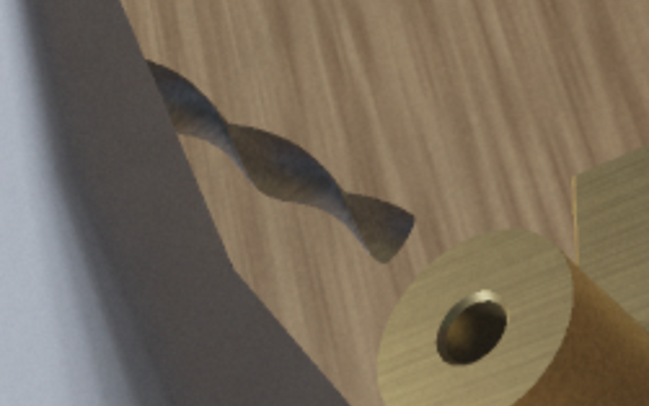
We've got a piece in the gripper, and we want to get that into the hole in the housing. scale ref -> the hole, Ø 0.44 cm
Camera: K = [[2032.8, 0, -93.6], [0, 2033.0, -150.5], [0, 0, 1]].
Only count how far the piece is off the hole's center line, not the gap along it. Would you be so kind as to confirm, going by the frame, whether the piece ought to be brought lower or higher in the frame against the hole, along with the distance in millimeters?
Lower, 1.0 mm
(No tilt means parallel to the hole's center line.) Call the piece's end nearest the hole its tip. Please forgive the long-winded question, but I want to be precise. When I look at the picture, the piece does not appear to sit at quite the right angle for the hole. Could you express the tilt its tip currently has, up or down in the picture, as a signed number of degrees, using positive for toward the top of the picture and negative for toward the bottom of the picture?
+10°
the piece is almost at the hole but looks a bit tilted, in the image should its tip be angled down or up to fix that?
its tip should be angled down.
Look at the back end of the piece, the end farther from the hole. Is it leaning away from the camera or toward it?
Away
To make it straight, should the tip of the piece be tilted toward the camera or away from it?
The tip should be tilted 3° away from the camera.
